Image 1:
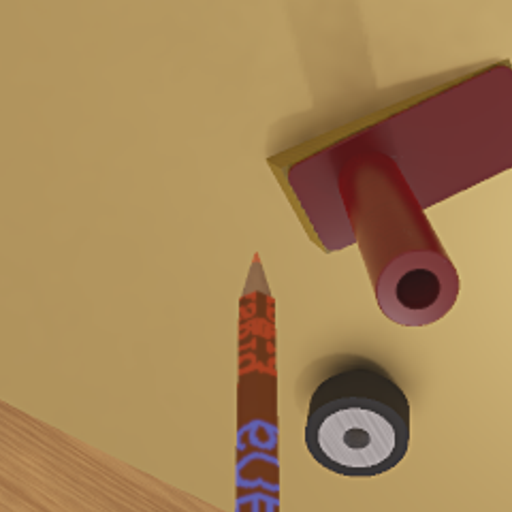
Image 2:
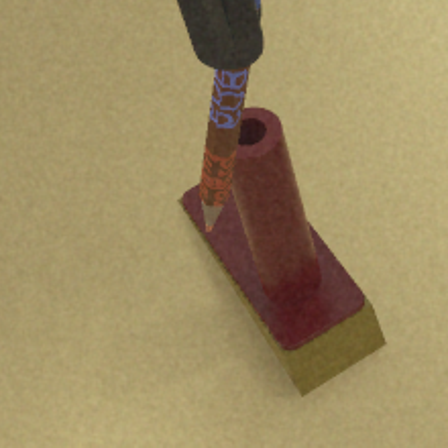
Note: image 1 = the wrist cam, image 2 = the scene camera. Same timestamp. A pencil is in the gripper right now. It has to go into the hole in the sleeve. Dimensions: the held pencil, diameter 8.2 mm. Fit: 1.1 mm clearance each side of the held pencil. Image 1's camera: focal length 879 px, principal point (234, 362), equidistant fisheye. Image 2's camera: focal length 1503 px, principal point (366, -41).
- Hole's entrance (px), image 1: (418, 289)
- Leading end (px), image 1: (256, 253)
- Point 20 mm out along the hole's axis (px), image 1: (436, 331)
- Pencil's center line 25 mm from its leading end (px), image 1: (256, 337)
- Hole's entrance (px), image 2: (248, 131)
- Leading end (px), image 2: (208, 231)
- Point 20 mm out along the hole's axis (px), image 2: (235, 86)
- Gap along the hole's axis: 4.2 mm
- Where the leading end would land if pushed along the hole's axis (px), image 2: (211, 240)
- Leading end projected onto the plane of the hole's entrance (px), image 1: (255, 246)

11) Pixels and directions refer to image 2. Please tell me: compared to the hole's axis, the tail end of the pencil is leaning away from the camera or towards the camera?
Towards

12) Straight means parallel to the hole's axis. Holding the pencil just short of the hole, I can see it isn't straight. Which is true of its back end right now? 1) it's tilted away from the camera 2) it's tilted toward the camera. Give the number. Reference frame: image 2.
2

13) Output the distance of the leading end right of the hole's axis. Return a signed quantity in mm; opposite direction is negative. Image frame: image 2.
-18.9

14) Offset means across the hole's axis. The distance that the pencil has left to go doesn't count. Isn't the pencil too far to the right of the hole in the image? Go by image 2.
No

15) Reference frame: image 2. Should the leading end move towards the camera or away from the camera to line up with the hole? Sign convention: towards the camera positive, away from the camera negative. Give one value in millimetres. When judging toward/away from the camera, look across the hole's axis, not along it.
-33.0

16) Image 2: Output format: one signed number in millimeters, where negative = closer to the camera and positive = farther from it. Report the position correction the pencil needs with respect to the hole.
33.0

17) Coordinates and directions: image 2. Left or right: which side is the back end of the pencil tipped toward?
Right

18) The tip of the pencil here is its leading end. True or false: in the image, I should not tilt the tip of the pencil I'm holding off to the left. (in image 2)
True
